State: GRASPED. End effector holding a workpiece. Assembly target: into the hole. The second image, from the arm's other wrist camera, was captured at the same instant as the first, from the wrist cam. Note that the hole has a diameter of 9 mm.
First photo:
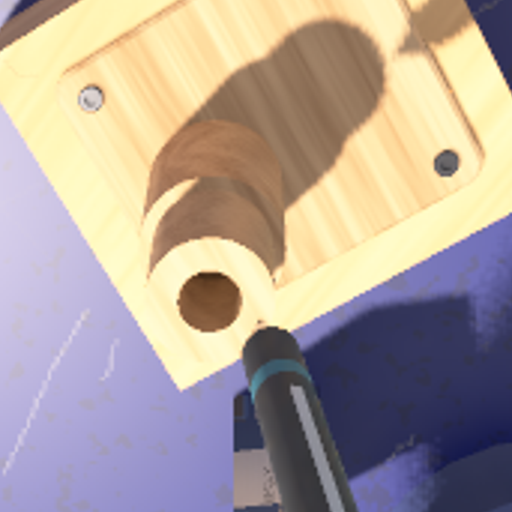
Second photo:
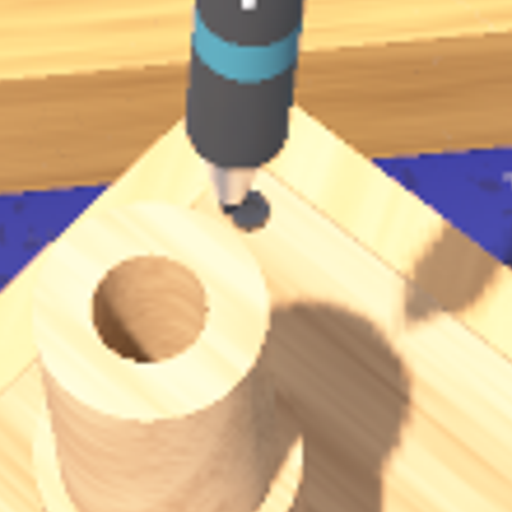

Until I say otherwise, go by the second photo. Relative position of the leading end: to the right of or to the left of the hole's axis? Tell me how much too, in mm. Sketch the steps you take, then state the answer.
Leading end at [227, 213], hole at [149, 308]
Gap along the axis ≈ 9.5 mm
Pushed straight in, it lands at [232, 277]
Its miss has a component of 86.3 px right
Scale that way ≈ 13.04 px/mm
Offset = 86.3 / 13.04 = 6.6 mm
Answer: right, 6.6 mm
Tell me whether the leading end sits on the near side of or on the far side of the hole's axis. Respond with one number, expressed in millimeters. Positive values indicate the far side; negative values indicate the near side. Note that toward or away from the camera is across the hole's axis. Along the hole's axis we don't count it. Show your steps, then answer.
The second photo: leading end at [227, 213], hole at [149, 308]
The first photo: leading end at [260, 321], hole at [209, 301]
Let g be the gap along the axis, d the offset away from the second photo's camera, and s the offset to the right in the second photo
s ≈ 6.6 mm
In the second photo it looks 6.1 mm out along the axis: 0.48 g + 0.88 d - 0.03 s = 6.1
In the first photo it looks 2.5 mm out along the axis: 0.33 g - 0.93 d + 0.16 s = 2.5
Solving: g = 9.7 mm, d = 1.9 mm
Answer: 1.9
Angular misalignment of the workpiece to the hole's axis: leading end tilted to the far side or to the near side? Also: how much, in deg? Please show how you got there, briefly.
Leading end at [227, 213]
20 mm back along its center line: [243, 58]
If it were straight, that would be at [214, 63]
The difference has a component of 3.4 px to the far side
At about 12.33 px/mm, that's 3.4 / 12.33 = 0.3 mm
Its back end leans asin(0.3 / 20) = 1° that way, so its leading end points to the near side
Answer: near side, 1 degree
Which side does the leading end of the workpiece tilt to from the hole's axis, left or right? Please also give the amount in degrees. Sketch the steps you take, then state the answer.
Leading end at [227, 213]
20 mm back along its center line: [243, 58]
If it were straight, that would be at [214, 63]
The difference has a component of 29.5 px right
At about 14.4 px/mm, that's 29.5 / 14.4 = 2.0 mm
Its back end leans asin(2.0 / 20) = 6° that way, so its leading end points left
Answer: left, 6 degrees
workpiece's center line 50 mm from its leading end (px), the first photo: [311, 482]
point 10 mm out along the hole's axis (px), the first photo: [208, 326]
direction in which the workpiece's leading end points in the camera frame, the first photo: [0.00, -0.49, 0.87]
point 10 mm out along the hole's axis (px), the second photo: [140, 241]
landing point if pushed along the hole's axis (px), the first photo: [259, 298]
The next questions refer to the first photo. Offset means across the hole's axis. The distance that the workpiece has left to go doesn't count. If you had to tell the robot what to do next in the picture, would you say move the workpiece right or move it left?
I'd say move it left.
